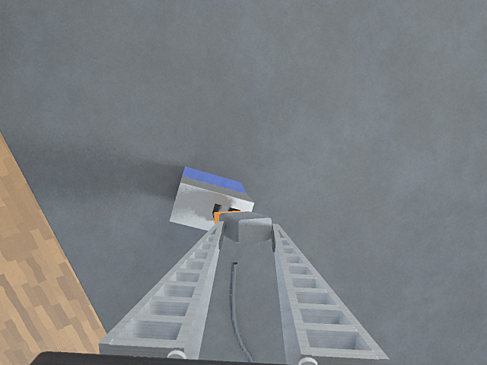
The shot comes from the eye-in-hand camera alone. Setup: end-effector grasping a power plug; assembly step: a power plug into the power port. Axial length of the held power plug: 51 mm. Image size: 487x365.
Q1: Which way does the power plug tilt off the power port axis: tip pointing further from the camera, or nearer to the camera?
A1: Further
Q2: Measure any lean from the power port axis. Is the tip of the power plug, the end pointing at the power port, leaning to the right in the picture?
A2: No
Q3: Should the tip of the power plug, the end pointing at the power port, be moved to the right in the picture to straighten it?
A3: Yes
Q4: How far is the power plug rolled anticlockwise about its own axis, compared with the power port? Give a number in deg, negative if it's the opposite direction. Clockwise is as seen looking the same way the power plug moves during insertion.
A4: 15.5
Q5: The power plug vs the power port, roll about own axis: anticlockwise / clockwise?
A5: Anticlockwise
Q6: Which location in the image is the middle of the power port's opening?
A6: (225, 214)
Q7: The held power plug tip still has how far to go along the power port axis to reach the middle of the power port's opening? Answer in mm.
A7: Unclear from this far: about 0 to 26 mm. A closer look would settle it.
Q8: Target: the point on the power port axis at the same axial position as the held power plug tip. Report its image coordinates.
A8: (227, 220)
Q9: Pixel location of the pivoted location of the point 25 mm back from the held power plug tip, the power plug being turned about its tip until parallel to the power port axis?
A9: (230, 230)
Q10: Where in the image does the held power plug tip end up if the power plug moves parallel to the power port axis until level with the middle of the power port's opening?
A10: (225, 214)
